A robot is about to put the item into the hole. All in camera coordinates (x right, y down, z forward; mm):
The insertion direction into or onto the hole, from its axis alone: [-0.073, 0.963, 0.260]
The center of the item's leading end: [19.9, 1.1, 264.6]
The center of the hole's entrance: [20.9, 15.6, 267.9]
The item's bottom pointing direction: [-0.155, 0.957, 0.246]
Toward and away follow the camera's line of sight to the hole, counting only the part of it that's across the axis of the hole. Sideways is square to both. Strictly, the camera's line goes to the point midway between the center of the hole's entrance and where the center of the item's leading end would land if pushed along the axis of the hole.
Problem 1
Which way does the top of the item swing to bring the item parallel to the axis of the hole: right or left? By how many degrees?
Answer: Left, 5 degrees
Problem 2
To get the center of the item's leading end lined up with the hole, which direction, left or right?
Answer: Right
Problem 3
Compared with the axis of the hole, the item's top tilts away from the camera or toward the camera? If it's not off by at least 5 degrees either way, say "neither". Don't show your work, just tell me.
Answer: neither
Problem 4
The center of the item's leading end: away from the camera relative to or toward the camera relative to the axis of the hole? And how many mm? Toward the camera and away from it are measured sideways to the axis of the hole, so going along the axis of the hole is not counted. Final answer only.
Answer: Away, 0.4 mm
